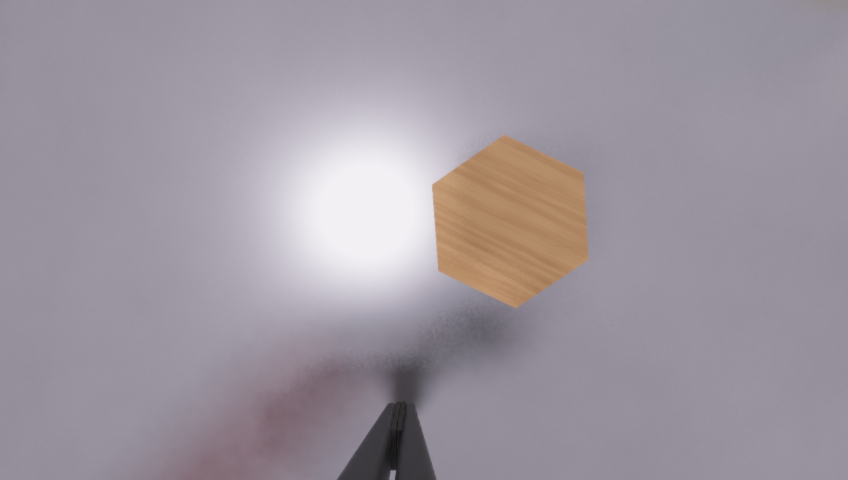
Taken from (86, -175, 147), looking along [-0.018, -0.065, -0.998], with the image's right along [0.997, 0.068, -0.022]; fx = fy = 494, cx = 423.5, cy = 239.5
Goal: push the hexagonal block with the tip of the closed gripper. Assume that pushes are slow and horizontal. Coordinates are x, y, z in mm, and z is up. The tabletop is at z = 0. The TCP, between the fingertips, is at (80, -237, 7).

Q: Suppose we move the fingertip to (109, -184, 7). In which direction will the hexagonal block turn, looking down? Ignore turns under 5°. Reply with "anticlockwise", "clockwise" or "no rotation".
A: anticlockwise

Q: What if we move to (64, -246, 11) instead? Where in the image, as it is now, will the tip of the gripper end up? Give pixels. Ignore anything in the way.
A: (341, 453)
